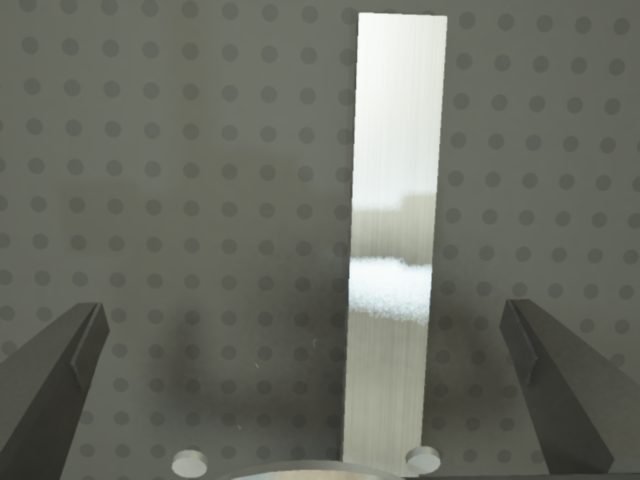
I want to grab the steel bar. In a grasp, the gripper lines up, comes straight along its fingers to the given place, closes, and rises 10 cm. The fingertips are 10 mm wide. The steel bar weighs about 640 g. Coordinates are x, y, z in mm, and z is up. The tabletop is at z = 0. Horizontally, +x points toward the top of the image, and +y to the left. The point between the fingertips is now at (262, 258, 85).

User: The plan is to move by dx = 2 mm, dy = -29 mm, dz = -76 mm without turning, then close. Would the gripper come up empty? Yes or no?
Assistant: No

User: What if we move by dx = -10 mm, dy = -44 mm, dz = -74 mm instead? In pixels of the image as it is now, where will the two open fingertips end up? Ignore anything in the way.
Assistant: (291, 283) and (546, 281)

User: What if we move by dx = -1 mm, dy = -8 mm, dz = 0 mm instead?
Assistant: (138, 320) and (532, 317)

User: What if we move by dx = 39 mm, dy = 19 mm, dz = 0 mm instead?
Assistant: (15, 159) and (433, 159)
